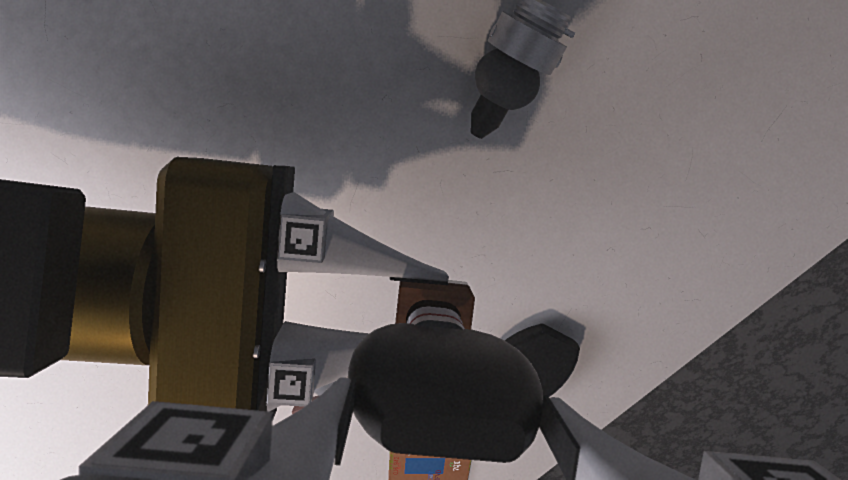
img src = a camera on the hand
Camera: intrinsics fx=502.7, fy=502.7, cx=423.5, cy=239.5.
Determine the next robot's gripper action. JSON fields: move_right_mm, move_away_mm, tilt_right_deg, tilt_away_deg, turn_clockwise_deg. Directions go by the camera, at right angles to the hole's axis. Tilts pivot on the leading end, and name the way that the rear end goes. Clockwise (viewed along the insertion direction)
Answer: {"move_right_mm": 0.0, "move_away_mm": -0.2, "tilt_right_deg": 0, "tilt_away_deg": 0, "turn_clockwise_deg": 0}
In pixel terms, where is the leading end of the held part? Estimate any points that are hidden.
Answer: (434, 326)
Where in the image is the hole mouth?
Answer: (433, 320)
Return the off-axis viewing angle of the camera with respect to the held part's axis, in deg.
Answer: 17.3
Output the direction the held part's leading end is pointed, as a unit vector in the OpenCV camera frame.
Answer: [-0.03, -0.13, 0.99]
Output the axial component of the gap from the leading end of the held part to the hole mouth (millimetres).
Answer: 7.1
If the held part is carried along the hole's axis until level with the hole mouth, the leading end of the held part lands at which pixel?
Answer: (433, 321)
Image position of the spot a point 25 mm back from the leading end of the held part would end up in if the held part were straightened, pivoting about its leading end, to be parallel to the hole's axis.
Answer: (437, 348)
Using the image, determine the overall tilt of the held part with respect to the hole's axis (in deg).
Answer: 0.6
